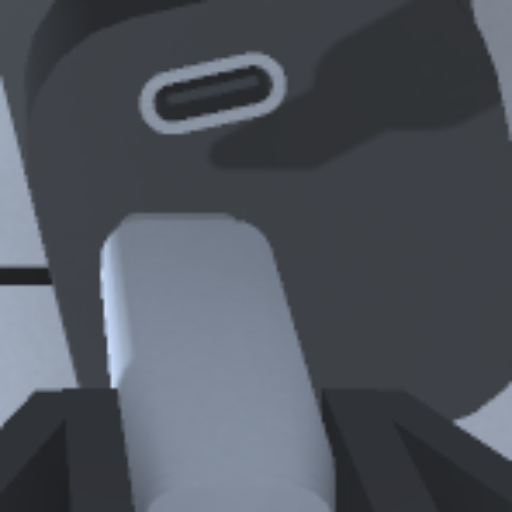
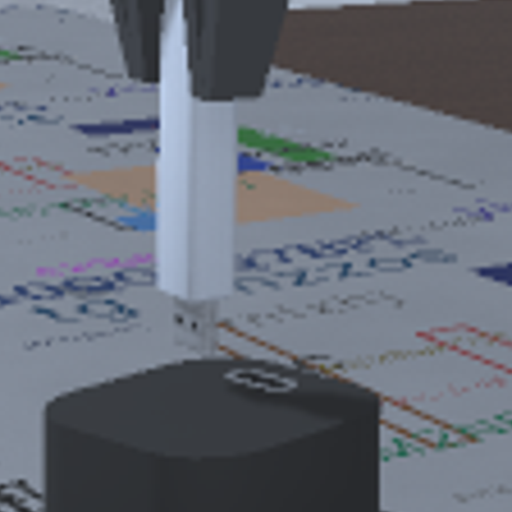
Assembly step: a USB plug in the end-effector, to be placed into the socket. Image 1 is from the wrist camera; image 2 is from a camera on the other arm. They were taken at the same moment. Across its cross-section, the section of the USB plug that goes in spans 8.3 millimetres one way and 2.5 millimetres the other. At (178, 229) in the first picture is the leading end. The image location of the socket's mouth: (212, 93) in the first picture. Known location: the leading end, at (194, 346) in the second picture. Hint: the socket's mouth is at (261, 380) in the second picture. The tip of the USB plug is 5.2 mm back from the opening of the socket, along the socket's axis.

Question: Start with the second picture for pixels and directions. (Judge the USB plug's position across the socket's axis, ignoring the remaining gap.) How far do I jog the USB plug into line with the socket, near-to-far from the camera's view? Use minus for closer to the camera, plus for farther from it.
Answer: +1.9 mm
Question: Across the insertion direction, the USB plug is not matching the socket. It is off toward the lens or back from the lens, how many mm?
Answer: Toward the lens, 1.9 mm.
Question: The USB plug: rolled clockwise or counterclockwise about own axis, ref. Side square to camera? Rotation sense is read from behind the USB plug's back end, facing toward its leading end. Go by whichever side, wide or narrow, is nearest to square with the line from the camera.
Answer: Counterclockwise
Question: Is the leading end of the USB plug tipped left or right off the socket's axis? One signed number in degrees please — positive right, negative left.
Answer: 0
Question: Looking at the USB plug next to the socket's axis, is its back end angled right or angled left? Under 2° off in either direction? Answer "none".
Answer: none
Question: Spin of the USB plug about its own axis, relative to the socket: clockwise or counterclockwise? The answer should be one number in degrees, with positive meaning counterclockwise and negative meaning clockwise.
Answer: -13
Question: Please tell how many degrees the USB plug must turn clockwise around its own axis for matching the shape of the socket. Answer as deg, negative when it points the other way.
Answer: -13
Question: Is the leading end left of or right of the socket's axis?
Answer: Left
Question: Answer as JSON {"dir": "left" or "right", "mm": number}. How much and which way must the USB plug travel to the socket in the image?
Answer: {"dir": "right", "mm": 8.4}
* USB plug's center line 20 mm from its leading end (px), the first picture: (200, 343)
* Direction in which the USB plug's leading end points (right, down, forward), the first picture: [0.00, -0.17, 0.99]
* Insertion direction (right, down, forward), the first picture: [0.00, -0.17, 0.99]
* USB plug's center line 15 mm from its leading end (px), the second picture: (196, 229)
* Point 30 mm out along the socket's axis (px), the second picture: (265, 149)
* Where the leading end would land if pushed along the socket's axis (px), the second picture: (194, 386)
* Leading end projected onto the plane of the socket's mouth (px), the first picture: (173, 203)
